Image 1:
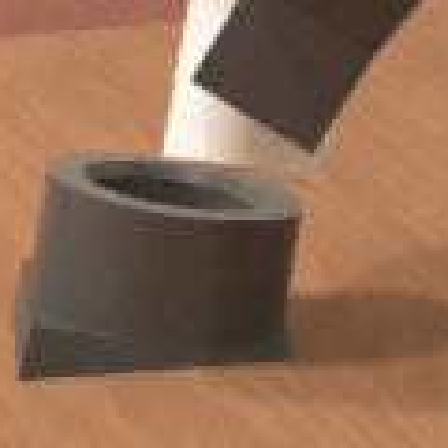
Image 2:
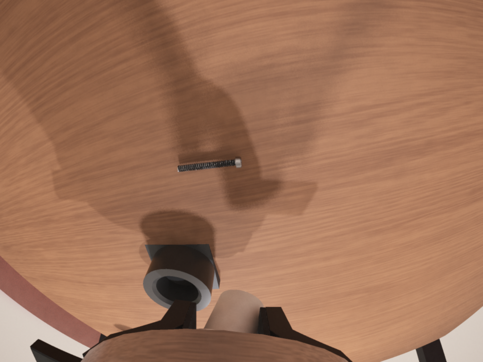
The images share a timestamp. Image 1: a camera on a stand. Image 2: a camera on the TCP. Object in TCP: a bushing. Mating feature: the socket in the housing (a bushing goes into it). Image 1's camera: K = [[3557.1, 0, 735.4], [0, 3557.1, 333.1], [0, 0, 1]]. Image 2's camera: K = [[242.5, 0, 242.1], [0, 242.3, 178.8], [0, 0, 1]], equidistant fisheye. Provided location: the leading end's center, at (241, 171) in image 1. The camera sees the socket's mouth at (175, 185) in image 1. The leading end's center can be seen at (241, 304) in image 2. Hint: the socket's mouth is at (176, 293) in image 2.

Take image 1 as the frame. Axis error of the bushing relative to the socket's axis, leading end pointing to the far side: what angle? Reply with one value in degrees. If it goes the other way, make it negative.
-16

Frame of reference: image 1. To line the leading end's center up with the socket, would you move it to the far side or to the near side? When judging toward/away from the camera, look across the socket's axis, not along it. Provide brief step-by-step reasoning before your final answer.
Image 1: leading end at (241, 171), socket at (175, 185)
Image 2: leading end at (241, 304), socket at (176, 293)
Let g be the gap along the axis, d the offset away from image 1's camera, and s the offset to the right in image 1
s ≈ 9.4 mm
In image 1 it looks 3.5 mm out along the axis: 0.98 g + 0.22 d = 3.5
In image 2 it looks 32.2 mm across the axis (right is positive): -0.95 d - 0.31 s = 32.2
Solving: g = 11.9 mm, d = -37.0 mm
Final answer: far side

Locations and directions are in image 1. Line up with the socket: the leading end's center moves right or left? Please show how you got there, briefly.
Leading end at (241, 171), socket at (175, 185)
Gap along the axis ≈ 12.0 mm
Pushed straight in, it lands at (228, 250)
Its miss has a component of 62.8 px right
Scale that way ≈ 6.7 px/mm
Offset = 62.8 / 6.7 = 9.4 mm
Final answer: left

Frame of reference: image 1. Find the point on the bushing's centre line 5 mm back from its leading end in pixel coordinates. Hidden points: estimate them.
(247, 137)

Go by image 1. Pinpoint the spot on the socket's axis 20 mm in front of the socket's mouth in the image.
(195, 60)

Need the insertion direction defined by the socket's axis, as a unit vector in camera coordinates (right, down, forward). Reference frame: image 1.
[-0.19, 0.95, 0.23]

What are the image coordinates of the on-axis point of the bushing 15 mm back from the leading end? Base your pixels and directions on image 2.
(231, 328)

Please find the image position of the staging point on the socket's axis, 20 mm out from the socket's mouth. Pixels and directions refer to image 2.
(168, 321)

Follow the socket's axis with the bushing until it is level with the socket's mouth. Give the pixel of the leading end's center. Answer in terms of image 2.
(241, 286)
